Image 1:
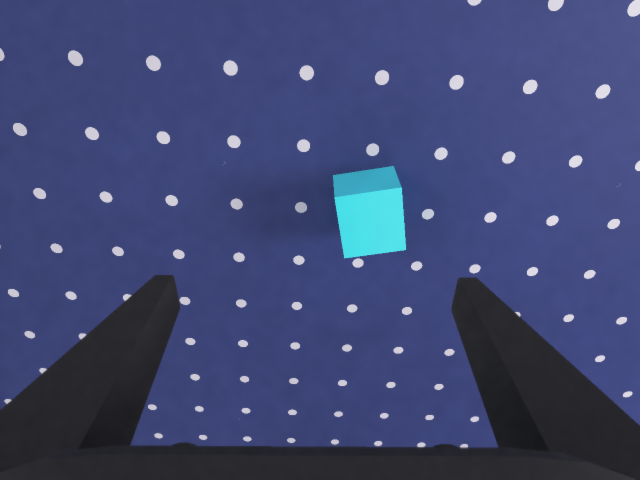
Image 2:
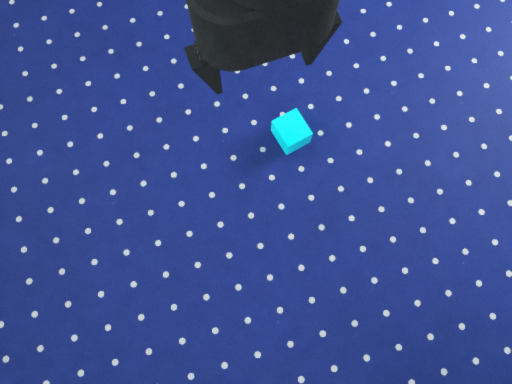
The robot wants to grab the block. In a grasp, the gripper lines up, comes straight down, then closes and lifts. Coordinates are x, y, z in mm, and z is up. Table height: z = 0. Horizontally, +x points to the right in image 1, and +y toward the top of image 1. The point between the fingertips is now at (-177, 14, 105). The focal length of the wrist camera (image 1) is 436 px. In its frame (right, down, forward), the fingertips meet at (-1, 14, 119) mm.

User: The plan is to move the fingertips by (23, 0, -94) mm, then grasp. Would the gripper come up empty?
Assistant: Yes
